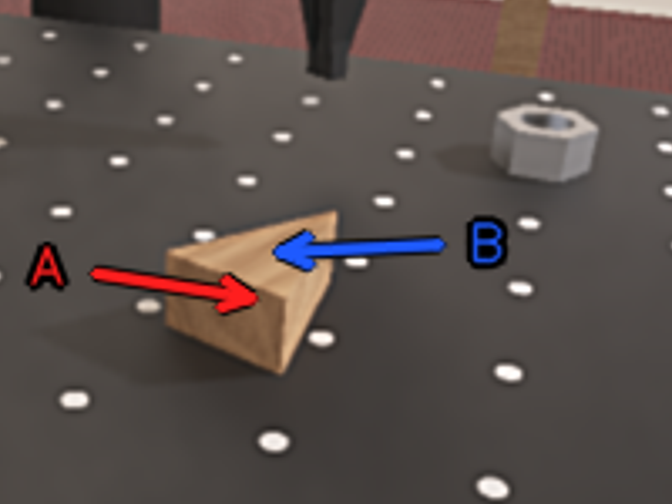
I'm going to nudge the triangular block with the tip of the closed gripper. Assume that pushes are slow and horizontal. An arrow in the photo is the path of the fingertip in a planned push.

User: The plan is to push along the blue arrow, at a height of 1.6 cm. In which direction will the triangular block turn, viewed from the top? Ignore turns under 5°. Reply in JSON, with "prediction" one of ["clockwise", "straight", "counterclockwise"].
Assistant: {"prediction": "counterclockwise"}
